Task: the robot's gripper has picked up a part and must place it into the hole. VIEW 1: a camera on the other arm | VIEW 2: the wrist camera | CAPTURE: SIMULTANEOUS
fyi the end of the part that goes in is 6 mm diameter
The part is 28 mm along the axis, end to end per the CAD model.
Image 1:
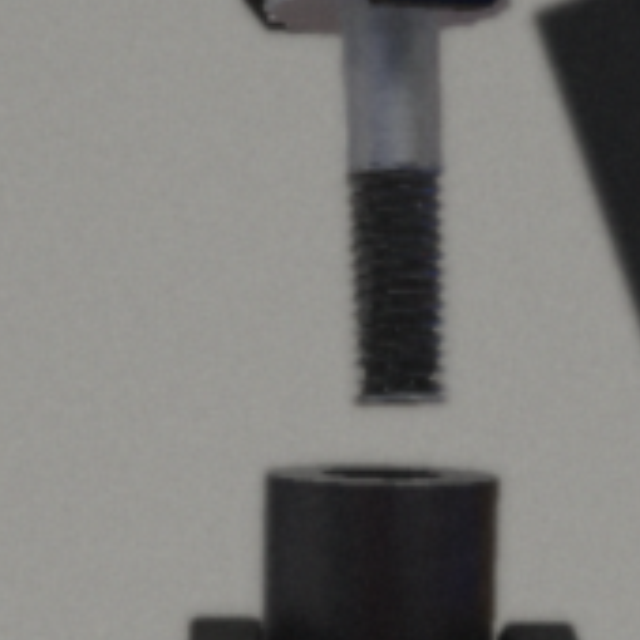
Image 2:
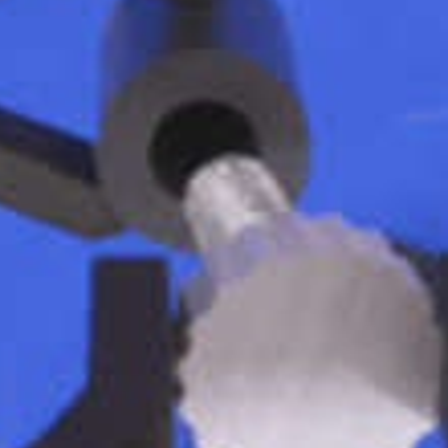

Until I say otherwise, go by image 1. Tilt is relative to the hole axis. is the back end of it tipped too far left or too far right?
left
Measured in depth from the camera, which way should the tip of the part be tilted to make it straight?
Away from the camera
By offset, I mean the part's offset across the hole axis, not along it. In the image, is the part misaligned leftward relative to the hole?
No
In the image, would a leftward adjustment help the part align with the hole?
Yes
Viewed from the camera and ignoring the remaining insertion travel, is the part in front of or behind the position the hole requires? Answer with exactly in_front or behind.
behind
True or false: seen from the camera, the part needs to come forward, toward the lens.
True
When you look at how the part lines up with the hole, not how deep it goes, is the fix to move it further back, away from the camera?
No
